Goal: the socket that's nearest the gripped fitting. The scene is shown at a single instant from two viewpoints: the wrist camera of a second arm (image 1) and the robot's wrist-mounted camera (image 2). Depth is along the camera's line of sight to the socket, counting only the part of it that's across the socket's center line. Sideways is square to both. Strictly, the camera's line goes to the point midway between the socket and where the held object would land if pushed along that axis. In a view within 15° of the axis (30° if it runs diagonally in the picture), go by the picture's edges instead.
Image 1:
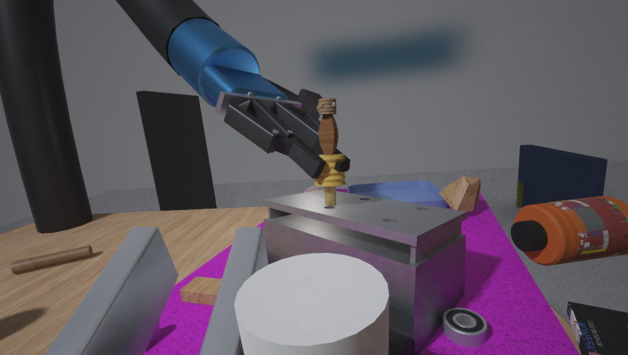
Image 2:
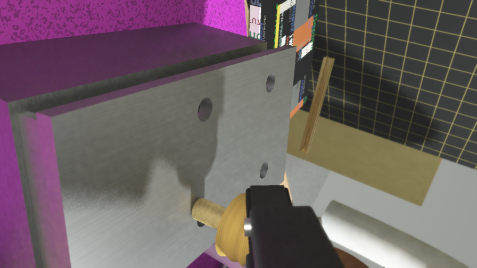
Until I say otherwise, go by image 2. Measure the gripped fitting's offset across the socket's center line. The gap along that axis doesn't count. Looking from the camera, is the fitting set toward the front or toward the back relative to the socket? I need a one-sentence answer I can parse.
It is set toward the front.
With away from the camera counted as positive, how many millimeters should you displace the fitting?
7.2 mm
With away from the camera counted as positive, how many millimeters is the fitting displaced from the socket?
-7.2 mm
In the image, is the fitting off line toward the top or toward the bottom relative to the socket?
Toward the top
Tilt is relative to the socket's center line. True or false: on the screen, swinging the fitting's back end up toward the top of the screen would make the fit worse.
False
